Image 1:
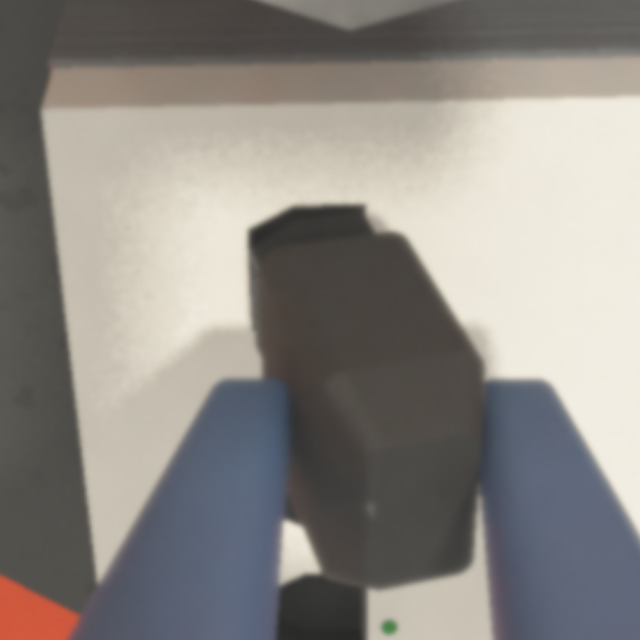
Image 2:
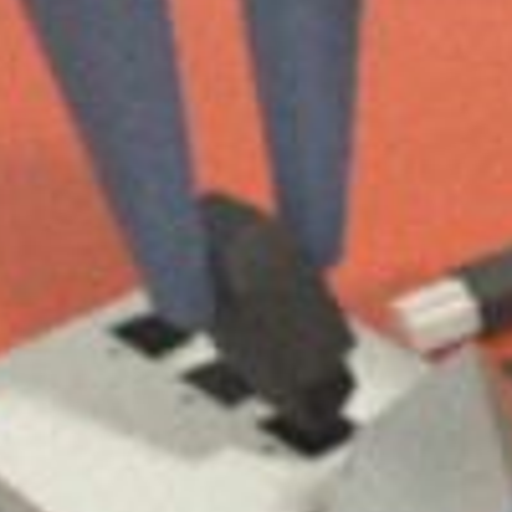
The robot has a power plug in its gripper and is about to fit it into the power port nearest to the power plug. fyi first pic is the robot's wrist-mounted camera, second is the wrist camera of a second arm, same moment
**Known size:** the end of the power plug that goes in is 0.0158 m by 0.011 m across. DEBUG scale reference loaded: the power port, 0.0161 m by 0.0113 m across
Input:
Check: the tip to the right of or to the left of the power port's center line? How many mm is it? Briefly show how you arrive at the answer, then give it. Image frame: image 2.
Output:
Tip at [315, 396], power port at [311, 428]
Gap along the axis ≈ 7.2 mm
Pushed straight in, it lands at [322, 434]
Its miss has a component of 9.6 px to the right
Scale that way ≈ 6.34 px/mm
Offset = 9.6 / 6.34 = 1.5 mm
So: Right, 1.5 mm
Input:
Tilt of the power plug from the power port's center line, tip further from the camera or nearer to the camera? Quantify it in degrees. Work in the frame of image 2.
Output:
Further, 3°
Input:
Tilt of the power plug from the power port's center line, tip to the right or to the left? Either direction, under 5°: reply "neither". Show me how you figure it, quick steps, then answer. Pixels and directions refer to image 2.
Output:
Tip at [315, 396]
30 mm back along its center line: [230, 247]
If it were straight, that would be at [279, 226]
The difference has a component of 52.4 px to the left
At about 6.9 px/mm, that's 52.4 / 6.9 = 7.6 mm
Its rear end leans asin(7.6 / 30) = 15° that way, so its tip points to the right
So: Right
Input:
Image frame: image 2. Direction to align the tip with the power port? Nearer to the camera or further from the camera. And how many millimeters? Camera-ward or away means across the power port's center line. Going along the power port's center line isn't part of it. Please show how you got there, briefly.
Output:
Image 2: tip at [315, 396], power port at [311, 428]
Image 1: tip at [307, 287], power port at [307, 279]
Let g be the gap along the axis, d the offset away from image 2's camera, and s the offset to the right in image 2
s ≈ 1.5 mm
In image 2 it looks 4.7 mm out along the axis: 0.84 g + 0.54 d = 4.7
In image 1 it looks -0.1 mm across the axis (right is positive): -0.5 d - 0.86 s = -0.1
Solving: g = 7.1 mm, d = -2.4 mm
So: Further, 2.4 mm
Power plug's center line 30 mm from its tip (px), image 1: [402, 474]
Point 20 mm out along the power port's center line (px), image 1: [311, 381]
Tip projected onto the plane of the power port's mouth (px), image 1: [306, 253]
